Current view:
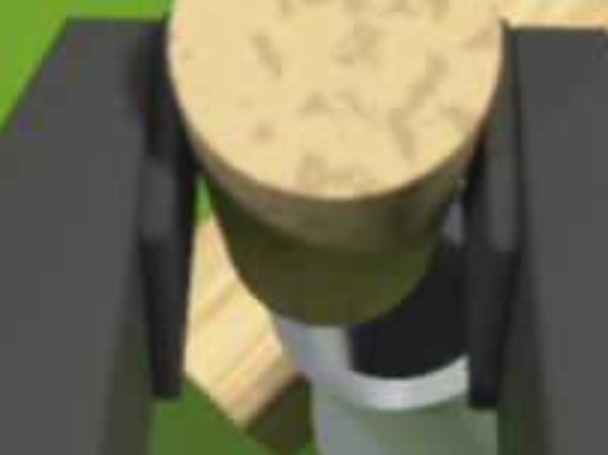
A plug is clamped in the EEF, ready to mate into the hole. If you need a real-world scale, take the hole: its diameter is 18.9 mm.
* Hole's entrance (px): (397, 274)
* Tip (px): (328, 224)
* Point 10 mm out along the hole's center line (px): (376, 241)
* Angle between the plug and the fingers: 66.4°
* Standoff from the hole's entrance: 17 mm
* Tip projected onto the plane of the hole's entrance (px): (369, 282)
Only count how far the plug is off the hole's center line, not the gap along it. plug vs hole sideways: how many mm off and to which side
2 mm, left
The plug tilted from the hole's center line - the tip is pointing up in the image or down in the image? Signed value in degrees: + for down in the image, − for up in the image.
-1.3
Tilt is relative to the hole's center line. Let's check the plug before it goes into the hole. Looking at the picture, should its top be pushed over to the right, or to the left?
Left
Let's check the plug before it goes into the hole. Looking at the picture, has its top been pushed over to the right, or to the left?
Right
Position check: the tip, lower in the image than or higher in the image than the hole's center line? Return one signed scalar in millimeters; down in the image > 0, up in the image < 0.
1
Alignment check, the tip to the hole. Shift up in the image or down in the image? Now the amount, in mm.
Up, 1 mm
